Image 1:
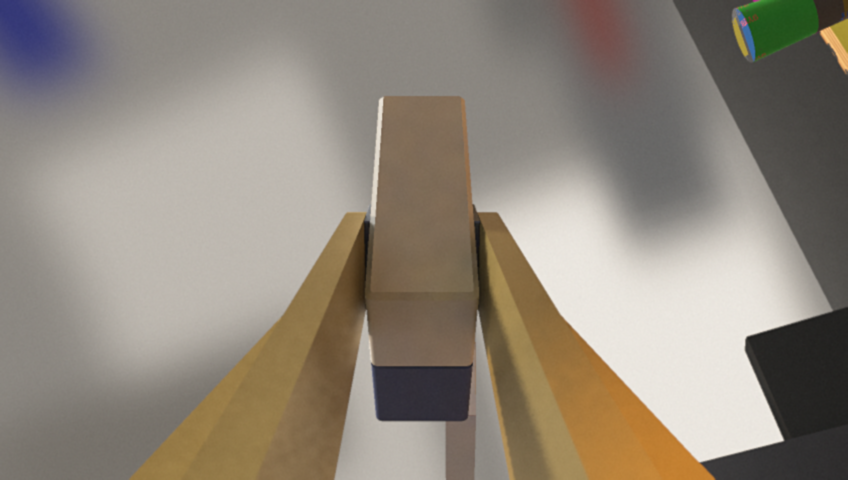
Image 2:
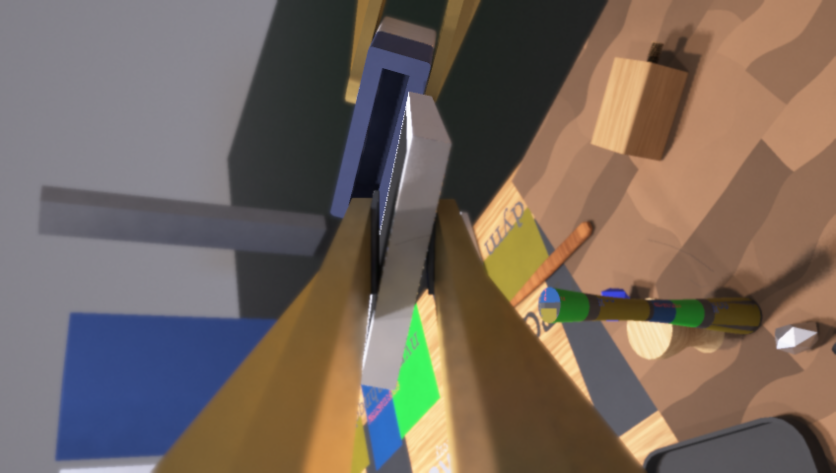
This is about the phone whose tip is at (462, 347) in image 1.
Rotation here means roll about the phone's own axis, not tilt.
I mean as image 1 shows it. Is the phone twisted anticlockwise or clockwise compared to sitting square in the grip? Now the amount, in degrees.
11° anticlockwise
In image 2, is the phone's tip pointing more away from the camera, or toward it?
away
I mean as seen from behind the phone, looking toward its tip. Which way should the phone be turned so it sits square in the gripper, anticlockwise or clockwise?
anticlockwise
